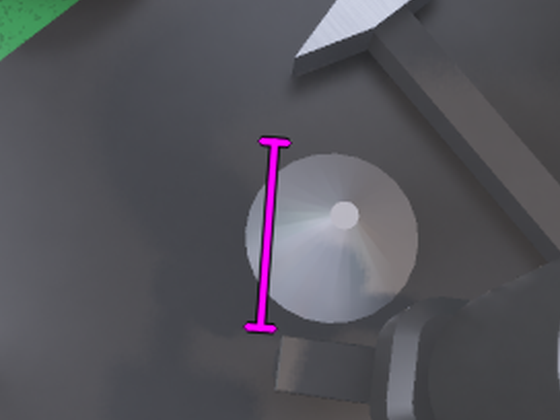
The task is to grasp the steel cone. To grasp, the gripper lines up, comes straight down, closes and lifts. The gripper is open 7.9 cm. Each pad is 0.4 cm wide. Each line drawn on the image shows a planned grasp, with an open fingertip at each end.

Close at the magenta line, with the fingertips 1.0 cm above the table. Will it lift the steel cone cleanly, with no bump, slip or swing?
No.
